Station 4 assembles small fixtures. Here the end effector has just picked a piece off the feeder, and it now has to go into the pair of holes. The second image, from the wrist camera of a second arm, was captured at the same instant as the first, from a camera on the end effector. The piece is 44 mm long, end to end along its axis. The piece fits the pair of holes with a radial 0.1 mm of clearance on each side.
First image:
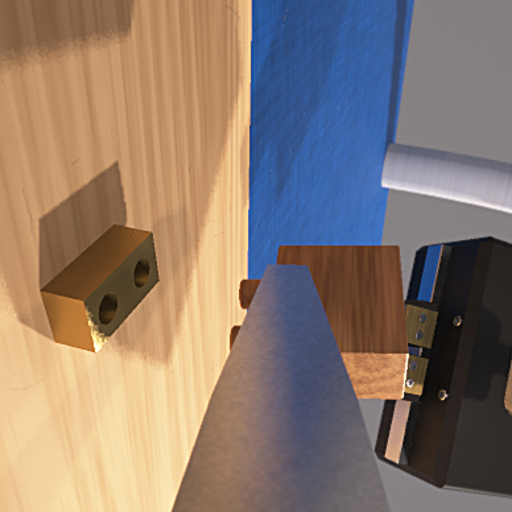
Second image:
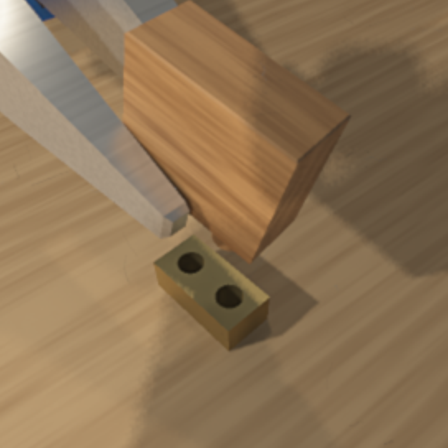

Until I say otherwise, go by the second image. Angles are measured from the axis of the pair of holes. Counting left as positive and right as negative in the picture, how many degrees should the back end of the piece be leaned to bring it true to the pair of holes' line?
11.7°

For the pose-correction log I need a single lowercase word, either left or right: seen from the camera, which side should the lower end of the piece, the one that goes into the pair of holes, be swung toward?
right

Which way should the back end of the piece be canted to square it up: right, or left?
It should be canted left.

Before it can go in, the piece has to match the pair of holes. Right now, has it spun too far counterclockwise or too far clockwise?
counterclockwise

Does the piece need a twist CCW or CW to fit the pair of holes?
It needs a 7.4° twist CW.

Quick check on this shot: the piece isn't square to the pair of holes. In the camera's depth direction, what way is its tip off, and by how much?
Away from the camera, 8.1°

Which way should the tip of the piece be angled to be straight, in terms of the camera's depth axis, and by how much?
Toward the camera, 8.1°

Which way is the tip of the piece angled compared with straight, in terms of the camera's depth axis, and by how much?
Away from the camera, 8.1°

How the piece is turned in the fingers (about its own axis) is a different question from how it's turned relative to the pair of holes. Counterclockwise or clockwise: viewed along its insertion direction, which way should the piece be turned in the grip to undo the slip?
It should be turned clockwise in the grip.

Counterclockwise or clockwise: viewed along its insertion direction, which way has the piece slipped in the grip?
It has slipped counterclockwise in the grip.

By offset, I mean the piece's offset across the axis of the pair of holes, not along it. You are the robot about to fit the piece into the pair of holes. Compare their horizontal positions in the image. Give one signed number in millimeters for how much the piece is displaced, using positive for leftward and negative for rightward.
+0.7 mm

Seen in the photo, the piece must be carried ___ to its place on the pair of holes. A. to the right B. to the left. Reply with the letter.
A

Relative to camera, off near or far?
Near
